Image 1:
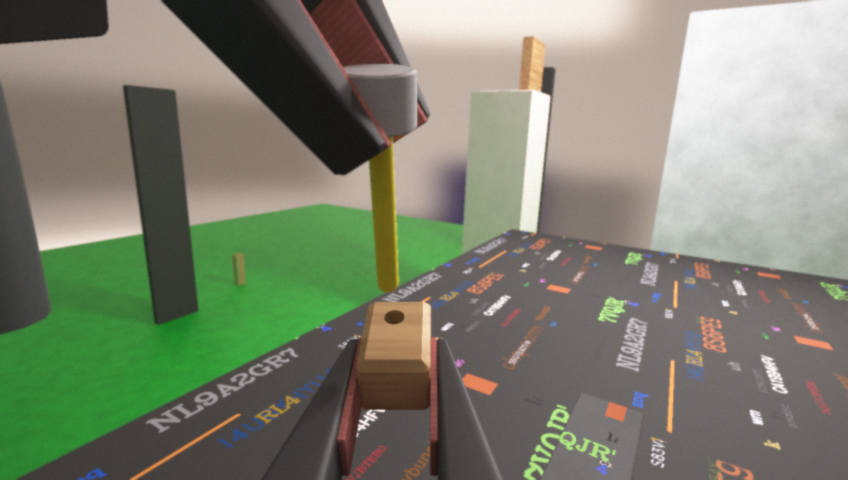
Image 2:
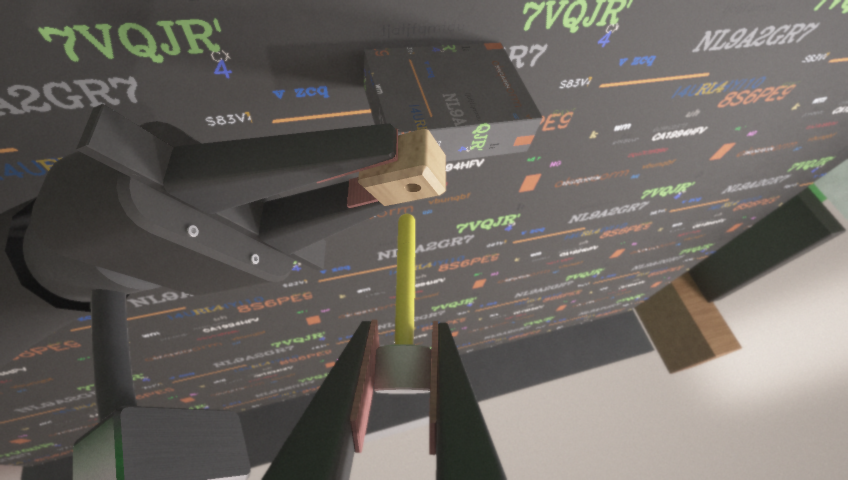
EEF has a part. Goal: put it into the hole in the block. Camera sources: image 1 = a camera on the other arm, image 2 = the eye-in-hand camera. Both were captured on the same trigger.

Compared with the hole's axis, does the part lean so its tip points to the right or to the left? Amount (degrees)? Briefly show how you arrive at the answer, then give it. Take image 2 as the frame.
Tip at [406, 214]
50 mm back along its center line: [403, 358]
If it were straight, that would be at [399, 358]
The difference has a component of 4.0 px to the right
At about 3.24 px/mm, that's 4.0 / 3.24 = 1.2 mm
Its rear end leans asin(1.2 / 50) = 1° that way, so its tip points to the left
Final answer: 1° left

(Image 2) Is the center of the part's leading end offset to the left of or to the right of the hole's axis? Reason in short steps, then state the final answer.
Tip at [406, 214], hole at [412, 187]
Gap along the axis ≈ 11.4 mm
Pushed straight in, it lands at [408, 187]
Its miss has a component of 4.6 px to the left
Scale that way ≈ 2.71 px/mm
Offset = 4.6 / 2.71 = 1.7 mm
Final answer: left
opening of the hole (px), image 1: [394, 317]
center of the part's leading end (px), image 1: [388, 290]
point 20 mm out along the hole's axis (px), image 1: [390, 263]
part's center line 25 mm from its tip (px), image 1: [384, 212]
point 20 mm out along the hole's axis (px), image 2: [410, 237]
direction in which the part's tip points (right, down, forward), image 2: [-0.01, -0.91, 0.41]
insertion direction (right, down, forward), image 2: [0.02, -0.91, 0.41]
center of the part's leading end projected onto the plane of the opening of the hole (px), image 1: [390, 320]
